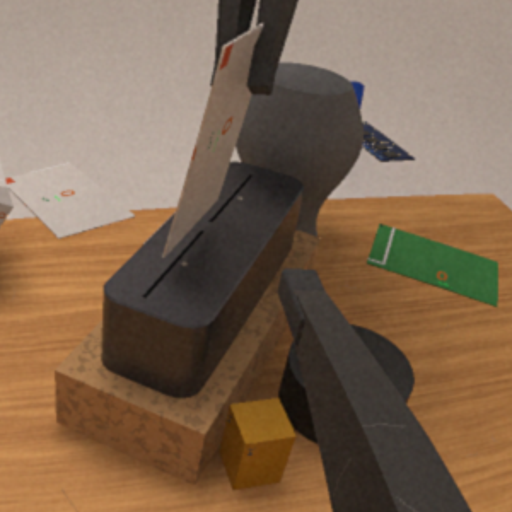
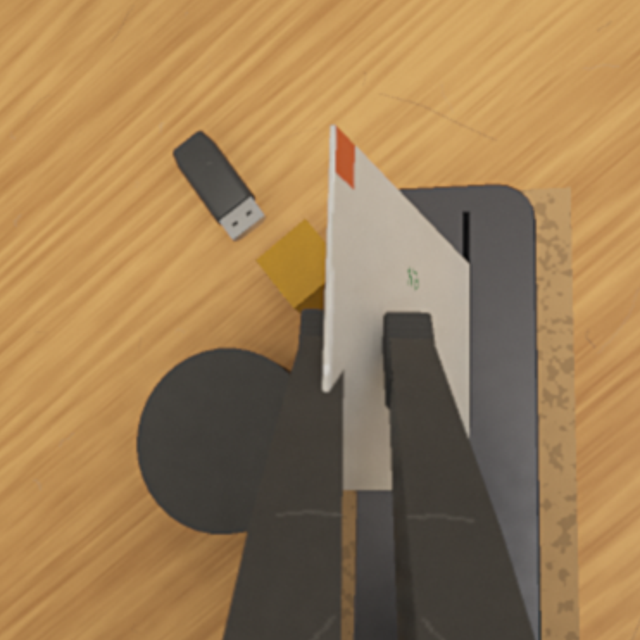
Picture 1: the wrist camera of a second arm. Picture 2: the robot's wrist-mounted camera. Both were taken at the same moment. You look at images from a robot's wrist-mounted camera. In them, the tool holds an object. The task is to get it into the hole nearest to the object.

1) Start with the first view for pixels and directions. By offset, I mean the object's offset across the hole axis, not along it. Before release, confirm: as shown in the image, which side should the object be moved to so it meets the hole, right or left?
Left
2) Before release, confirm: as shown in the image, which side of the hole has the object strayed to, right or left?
Right
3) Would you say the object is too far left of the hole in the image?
No
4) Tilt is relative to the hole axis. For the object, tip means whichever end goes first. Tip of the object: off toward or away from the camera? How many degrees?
Away, 3°
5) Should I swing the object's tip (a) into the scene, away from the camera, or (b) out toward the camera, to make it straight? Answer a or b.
b
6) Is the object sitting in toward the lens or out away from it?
out
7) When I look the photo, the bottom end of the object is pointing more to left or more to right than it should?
left
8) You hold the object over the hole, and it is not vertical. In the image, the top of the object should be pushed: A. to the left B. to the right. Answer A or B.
A
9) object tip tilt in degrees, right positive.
-10
